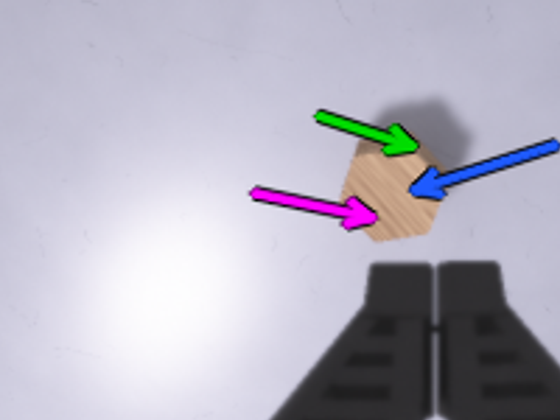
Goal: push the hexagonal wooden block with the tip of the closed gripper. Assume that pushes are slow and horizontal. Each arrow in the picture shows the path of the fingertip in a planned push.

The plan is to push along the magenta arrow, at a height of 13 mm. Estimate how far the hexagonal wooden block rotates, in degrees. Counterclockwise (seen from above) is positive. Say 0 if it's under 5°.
27
